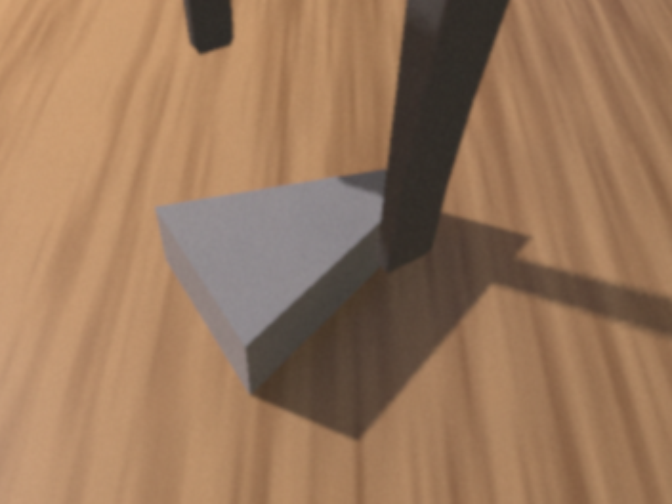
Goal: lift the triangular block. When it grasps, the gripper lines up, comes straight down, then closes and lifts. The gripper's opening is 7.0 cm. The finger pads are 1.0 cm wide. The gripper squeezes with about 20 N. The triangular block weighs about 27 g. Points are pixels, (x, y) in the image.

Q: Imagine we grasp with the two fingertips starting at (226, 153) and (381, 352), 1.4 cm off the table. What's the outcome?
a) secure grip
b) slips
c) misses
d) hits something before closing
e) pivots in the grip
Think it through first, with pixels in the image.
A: Way in: clear.
The fingers overlap it by 0.5 cm from their tips.
Width at the pads: 3.1 cm
Once gripped, the pads press on it about 20° from head-on.
Weight: about 27 g
Center of mass: (290, 256), 0.1 cm horizontally from the middle of where it's gripped
The pads can hold that.
Answer: a
